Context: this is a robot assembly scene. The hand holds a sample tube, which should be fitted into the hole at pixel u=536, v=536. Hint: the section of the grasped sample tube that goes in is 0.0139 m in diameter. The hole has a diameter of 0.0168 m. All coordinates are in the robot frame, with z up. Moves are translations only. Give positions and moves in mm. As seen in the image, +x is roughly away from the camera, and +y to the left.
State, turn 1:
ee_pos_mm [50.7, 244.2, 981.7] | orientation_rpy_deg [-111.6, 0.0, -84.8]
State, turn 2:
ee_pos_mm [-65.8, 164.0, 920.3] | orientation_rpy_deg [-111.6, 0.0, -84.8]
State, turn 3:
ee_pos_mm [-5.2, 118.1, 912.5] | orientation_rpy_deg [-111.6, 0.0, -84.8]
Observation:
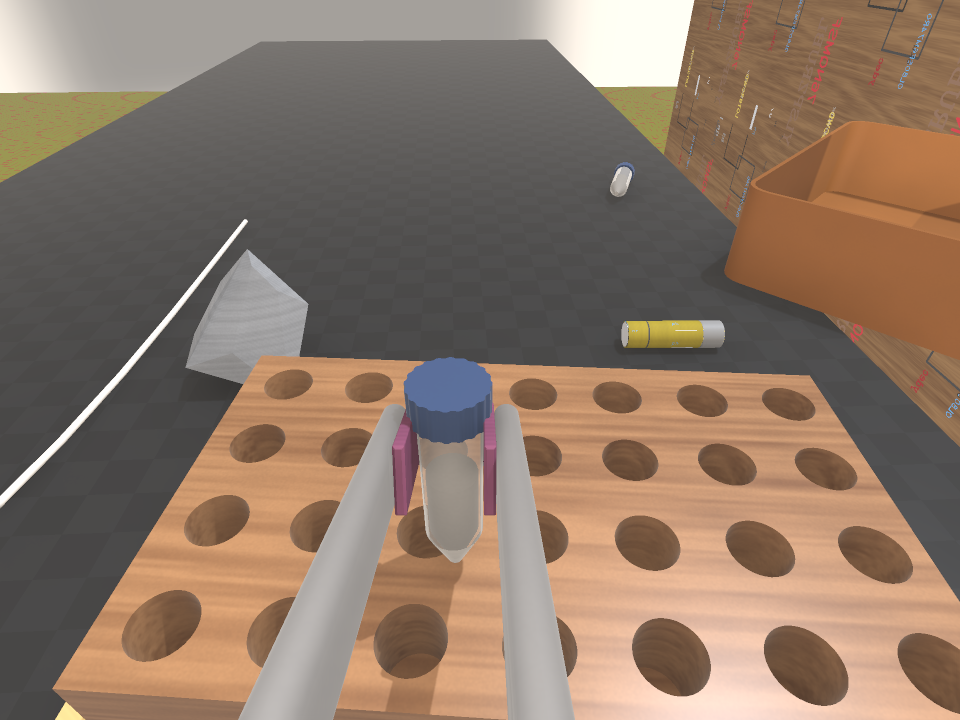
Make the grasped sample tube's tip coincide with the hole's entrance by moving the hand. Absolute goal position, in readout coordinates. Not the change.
[3.0, 97.5, 912.3]
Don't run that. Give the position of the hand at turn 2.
[-65.8, 164.0, 920.3]
